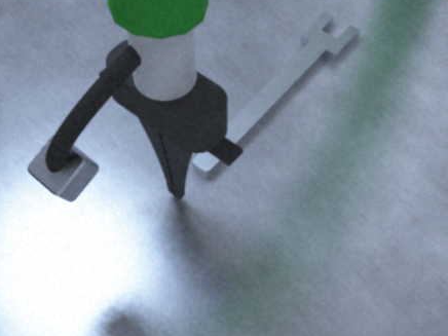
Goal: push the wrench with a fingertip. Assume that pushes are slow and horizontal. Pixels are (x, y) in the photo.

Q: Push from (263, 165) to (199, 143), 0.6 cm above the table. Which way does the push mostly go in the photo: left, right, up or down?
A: left

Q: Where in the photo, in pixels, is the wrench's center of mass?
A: (282, 85)

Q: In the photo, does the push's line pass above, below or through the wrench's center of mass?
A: Below it

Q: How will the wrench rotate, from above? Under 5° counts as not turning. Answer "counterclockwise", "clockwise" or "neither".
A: clockwise
